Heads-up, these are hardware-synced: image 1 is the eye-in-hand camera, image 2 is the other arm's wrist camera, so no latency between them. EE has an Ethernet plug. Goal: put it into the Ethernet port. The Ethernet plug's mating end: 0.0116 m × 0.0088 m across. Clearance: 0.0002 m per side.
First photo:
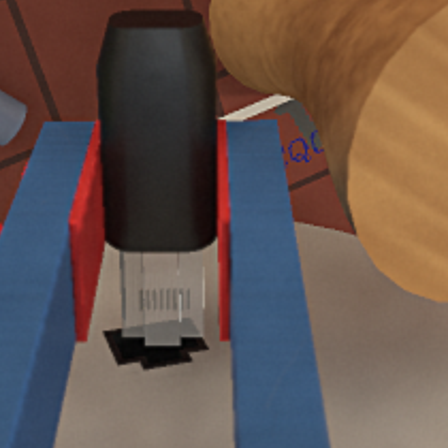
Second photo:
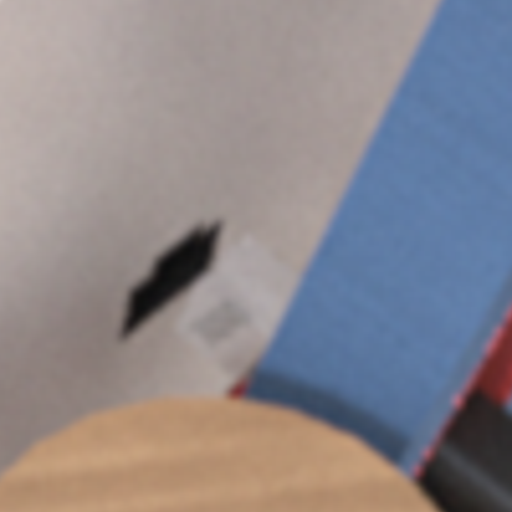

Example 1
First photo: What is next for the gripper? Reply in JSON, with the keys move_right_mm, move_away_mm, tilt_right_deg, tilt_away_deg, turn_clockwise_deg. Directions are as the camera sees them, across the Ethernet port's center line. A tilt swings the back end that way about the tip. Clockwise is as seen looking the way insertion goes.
{"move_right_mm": -1.3, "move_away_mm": 4.3, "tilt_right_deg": 3, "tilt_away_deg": 0, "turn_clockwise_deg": -19}
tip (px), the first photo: (164,325)
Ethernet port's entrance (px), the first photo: (155,340)
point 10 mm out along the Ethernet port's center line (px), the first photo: (156,283)
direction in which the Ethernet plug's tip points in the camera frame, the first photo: [0.01, 0.94, 0.34]
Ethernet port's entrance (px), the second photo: (171,279)
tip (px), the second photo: (215,285)
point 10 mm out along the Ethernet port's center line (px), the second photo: (240,337)
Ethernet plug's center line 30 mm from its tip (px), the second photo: (446,461)
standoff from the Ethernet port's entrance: 6 mm
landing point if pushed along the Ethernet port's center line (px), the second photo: (176,253)
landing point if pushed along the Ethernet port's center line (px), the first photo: (163,357)

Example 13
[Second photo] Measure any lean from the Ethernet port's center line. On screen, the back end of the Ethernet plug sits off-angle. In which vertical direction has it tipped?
Up

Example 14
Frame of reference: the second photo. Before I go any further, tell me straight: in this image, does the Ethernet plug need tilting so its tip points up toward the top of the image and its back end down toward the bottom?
Yes
